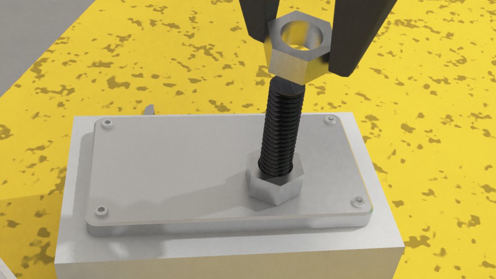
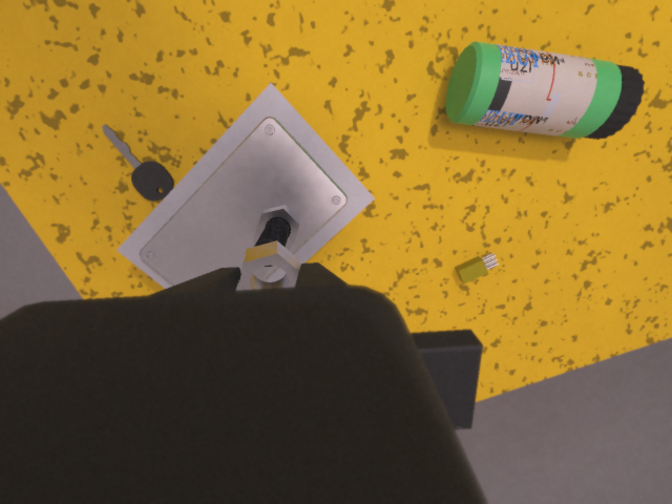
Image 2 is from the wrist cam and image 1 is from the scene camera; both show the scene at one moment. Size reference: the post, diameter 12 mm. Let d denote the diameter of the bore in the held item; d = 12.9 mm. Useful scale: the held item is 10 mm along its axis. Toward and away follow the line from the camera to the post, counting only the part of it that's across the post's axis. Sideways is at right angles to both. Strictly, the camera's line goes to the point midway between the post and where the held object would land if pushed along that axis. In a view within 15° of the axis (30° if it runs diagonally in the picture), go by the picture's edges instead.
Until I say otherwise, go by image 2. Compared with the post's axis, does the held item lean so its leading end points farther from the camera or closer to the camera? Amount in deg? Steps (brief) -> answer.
Leading end at [269, 267]
10 mm back along its center line: [269, 281]
If it were straight, that would be at [265, 278]
The difference has a component of 2.2 px farther from the camera
At about 2.72 px/mm, that's 2.2 / 2.72 = 0.8 mm
Its tail end leans asin(0.8 / 10) = 5° that way, so its leading end points closer to the camera
=> closer, 5°

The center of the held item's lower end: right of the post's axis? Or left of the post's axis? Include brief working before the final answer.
Leading end at [269, 267], post at [267, 253]
Gap along the axis ≈ 11.1 mm
Pushed straight on, it lands at [273, 256]
Its miss has a component of 7.2 px right
Scale that way ≈ 2.57 px/mm
Offset = 7.2 / 2.57 = 2.8 mm
=> right

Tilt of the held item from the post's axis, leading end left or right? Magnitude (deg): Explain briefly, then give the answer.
Leading end at [269, 267]
10 mm back along its center line: [269, 281]
If it were straight, that would be at [265, 278]
The difference has a component of 5.0 px right
At about 3.0 px/mm, that's 5.0 / 3.0 = 1.7 mm
Its tail end leans asin(1.7 / 10) = 10° that way, so its leading end points left
=> left, 10°
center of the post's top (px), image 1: [288, 83]
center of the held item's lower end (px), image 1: [296, 59]
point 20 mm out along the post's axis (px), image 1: [296, 29]
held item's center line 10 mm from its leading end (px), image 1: [301, 35]
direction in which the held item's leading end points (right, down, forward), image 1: [-0.09, 0.61, 0.79]
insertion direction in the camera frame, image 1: [-0.08, 0.75, 0.66]
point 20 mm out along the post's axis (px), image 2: [258, 273]
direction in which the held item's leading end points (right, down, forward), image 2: [-0.17, -0.45, 0.88]
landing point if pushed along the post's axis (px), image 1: [291, 88]
